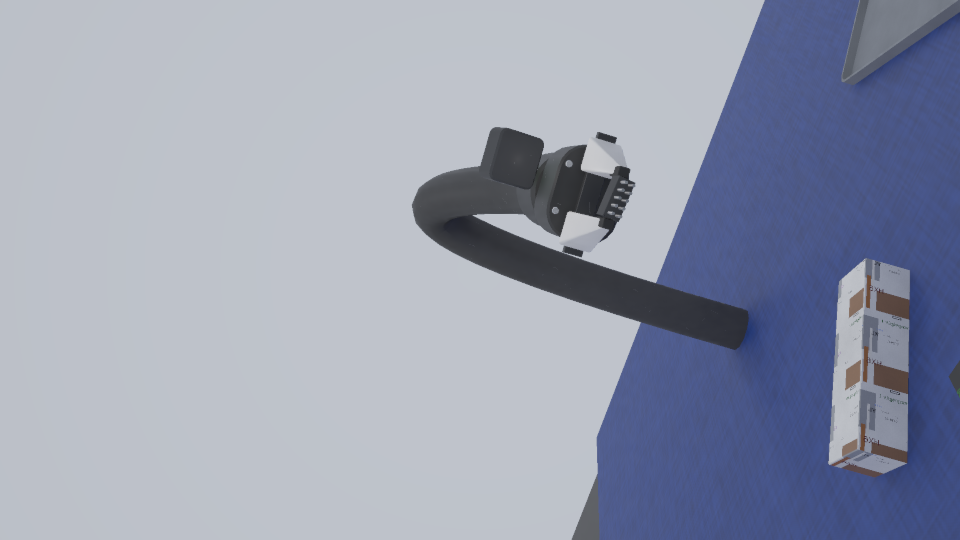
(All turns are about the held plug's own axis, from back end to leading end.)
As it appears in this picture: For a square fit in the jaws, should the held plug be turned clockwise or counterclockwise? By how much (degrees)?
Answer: 7 deg counterclockwise
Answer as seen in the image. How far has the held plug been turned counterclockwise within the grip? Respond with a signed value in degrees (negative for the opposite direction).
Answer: -7
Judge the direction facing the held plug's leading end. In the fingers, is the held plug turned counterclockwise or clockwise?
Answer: clockwise
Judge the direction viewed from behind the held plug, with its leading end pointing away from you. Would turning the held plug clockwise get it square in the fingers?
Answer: yes
